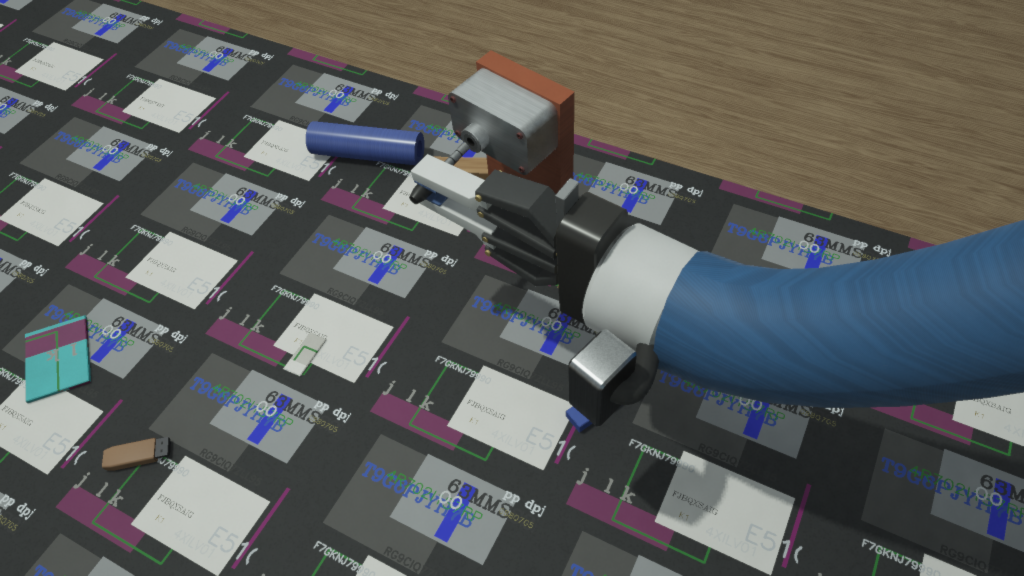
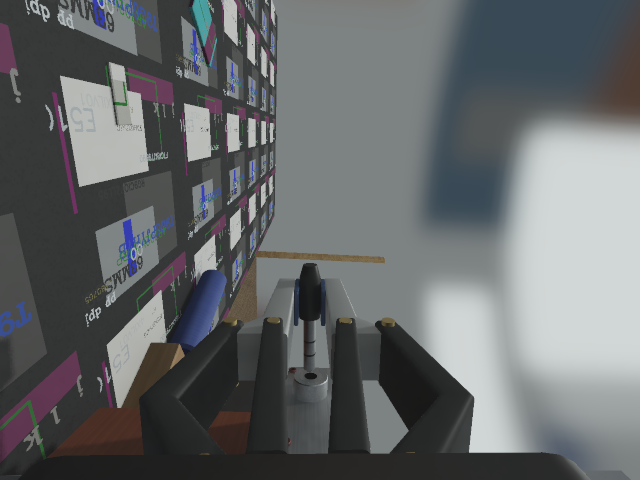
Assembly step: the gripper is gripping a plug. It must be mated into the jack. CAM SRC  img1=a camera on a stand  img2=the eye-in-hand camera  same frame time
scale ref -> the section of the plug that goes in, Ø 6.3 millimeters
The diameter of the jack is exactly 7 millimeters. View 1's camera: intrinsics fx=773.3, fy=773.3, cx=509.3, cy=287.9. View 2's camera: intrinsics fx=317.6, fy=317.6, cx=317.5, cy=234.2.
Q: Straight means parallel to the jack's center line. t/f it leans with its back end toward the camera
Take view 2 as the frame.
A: true
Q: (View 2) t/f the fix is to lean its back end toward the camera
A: false
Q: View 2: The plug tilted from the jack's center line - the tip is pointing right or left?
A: Right
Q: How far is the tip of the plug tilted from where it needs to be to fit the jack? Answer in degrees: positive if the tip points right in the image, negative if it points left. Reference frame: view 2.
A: +2°
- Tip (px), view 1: [466, 145]
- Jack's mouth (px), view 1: [470, 141]
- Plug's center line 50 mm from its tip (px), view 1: [421, 192]
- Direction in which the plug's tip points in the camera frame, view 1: [0.58, -0.70, 0.42]
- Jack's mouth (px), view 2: [310, 376]
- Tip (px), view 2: [309, 369]
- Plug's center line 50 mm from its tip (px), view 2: [310, 279]
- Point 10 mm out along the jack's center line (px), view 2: [311, 358]
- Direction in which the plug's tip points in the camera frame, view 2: [-0.01, 0.99, 0.17]
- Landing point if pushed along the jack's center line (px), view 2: [308, 375]
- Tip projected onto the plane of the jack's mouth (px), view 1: [470, 142]
